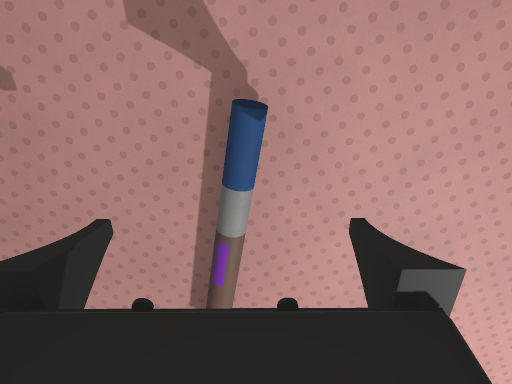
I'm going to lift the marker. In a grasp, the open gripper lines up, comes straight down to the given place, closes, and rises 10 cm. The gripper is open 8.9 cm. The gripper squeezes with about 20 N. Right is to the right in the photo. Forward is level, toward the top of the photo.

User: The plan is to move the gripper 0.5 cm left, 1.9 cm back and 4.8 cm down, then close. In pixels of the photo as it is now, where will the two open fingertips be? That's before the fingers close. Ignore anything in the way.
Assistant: [143, 205] and [313, 205]

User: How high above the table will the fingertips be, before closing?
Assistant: 0.5 cm

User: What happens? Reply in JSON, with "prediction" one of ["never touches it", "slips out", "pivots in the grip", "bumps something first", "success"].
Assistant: {"prediction": "success"}
